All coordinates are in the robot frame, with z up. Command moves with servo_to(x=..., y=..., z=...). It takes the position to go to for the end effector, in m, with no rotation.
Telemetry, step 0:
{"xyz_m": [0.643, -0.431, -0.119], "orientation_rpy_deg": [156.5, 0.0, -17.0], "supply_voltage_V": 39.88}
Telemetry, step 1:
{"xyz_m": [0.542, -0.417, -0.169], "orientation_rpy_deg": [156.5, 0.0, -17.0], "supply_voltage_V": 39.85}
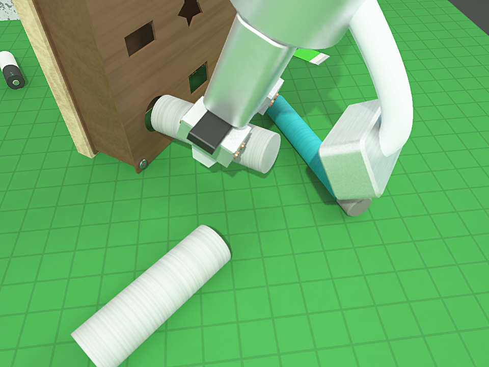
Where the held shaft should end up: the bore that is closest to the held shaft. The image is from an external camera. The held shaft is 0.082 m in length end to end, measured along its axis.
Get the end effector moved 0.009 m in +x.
servo_to(x=0.551, y=-0.417, z=-0.169)

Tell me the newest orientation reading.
[156.5, 0.0, -17.0]
